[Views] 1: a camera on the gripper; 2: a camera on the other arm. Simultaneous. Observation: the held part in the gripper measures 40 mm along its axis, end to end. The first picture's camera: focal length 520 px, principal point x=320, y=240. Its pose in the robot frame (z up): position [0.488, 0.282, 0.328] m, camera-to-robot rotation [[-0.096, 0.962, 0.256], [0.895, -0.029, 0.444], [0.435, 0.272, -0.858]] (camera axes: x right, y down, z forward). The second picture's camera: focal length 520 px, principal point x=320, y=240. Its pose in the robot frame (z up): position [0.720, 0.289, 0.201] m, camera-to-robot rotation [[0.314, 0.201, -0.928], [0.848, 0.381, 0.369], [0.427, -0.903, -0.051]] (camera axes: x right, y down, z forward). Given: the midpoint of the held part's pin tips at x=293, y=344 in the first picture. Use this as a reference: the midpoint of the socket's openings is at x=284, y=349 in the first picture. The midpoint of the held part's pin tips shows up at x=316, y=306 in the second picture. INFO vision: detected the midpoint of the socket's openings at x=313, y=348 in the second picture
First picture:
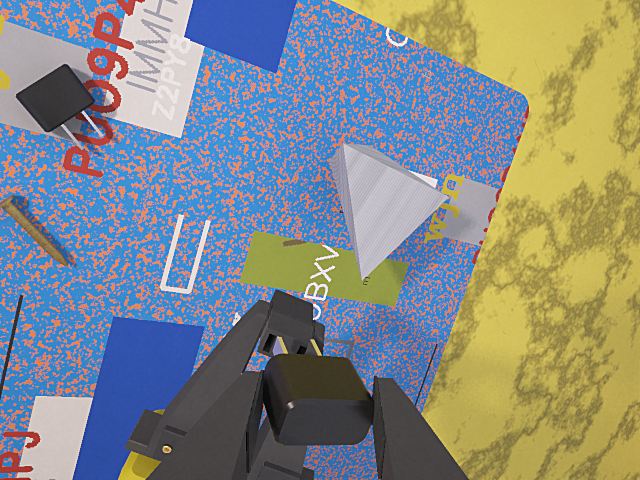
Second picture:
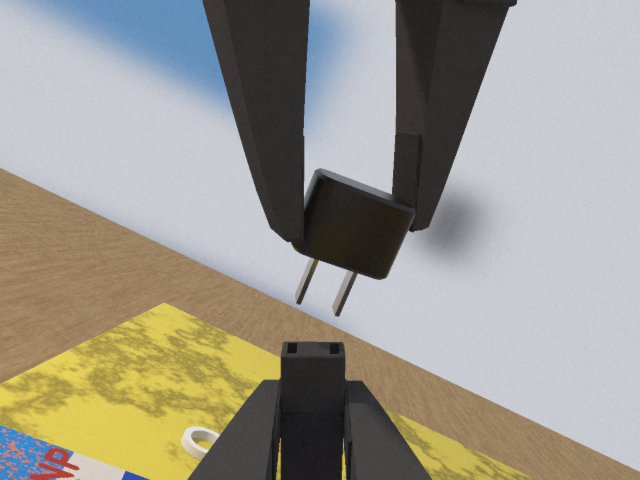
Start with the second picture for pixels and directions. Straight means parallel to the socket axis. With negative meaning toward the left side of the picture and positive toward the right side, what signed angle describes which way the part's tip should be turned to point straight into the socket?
+20°

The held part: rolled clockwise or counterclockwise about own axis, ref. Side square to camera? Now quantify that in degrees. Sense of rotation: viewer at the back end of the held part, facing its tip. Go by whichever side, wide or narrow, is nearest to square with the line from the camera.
15° counterclockwise

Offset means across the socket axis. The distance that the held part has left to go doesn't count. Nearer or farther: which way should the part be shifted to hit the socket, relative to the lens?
Nearer

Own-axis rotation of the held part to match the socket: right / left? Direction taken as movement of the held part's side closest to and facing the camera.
left

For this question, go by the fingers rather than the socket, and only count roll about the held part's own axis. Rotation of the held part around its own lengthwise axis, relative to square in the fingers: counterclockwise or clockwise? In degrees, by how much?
16° clockwise

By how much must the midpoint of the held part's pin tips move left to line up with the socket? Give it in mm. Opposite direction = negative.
1

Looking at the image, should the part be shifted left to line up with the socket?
Yes

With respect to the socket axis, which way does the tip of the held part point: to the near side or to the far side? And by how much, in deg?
3° to the far side

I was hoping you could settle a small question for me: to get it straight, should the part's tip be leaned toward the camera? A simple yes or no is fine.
Yes
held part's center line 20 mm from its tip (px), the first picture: x=308, y=381
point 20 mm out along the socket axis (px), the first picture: x=281, y=375
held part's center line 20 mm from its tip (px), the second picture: x=340, y=249
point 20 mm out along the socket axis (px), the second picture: x=314, y=284
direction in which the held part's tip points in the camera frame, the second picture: [-0.37, 0.90, 0.24]
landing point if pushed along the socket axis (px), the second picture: x=315, y=338
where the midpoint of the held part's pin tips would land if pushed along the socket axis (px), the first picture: x=294, y=332
